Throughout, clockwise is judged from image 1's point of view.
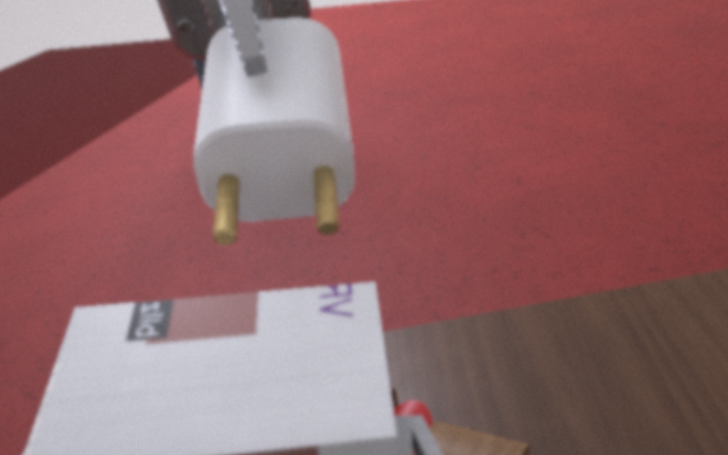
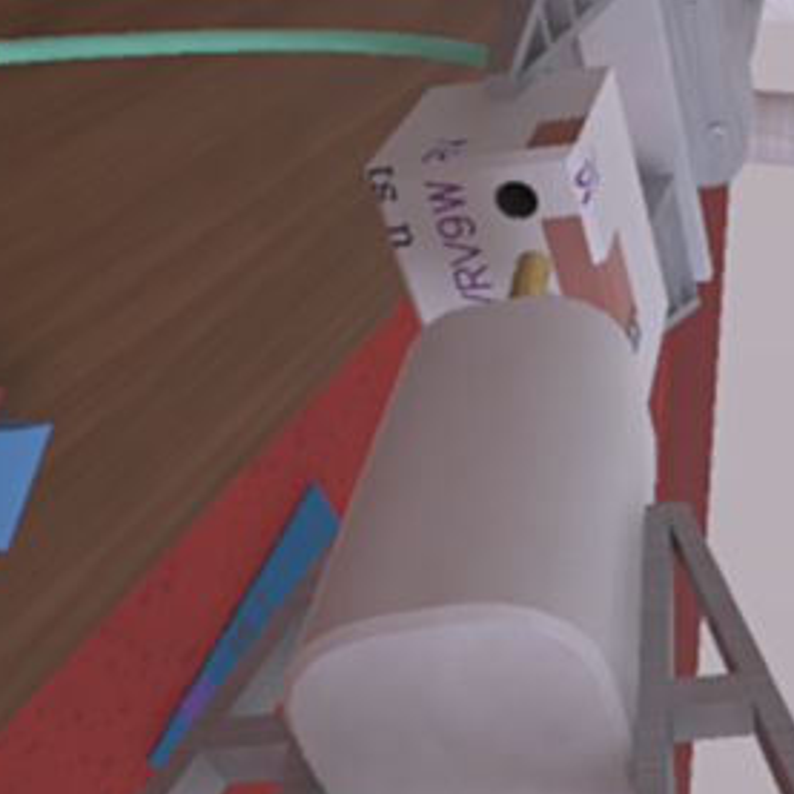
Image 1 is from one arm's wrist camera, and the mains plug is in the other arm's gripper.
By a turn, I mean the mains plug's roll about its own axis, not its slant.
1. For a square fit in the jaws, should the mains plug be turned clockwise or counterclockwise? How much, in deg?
6° counterclockwise
